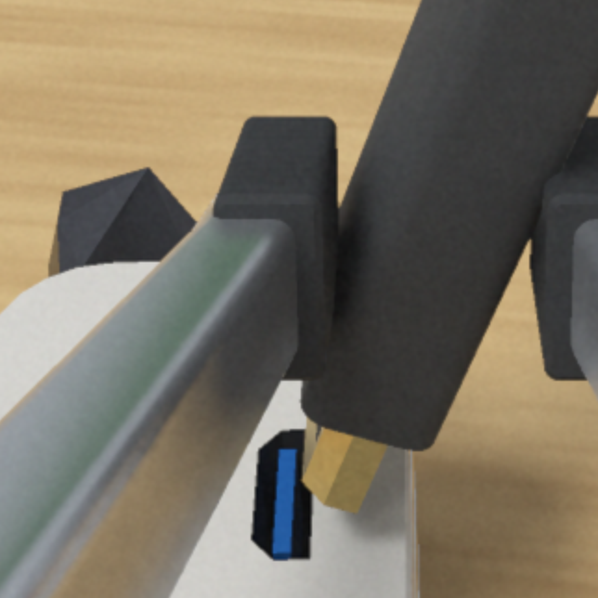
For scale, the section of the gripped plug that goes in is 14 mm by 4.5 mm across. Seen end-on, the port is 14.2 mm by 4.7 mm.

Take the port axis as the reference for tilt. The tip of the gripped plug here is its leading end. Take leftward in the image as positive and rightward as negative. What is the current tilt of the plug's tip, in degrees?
22°
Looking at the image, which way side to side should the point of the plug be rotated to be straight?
Right
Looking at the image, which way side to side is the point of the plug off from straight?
Left
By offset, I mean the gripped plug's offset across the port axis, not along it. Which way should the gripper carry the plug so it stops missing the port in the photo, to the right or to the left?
It should carry it to the left.
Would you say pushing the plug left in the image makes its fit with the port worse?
No
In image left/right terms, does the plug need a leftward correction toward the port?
Yes
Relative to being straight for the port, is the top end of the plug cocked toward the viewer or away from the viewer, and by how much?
Away from the viewer, 2°
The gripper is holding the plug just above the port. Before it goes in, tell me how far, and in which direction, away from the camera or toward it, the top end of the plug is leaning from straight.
2 degrees, away from the camera
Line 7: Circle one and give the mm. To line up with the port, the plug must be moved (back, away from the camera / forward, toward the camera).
Forward, toward the camera, 1 mm
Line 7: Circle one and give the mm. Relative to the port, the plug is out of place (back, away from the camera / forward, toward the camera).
Back, away from the camera, 1 mm
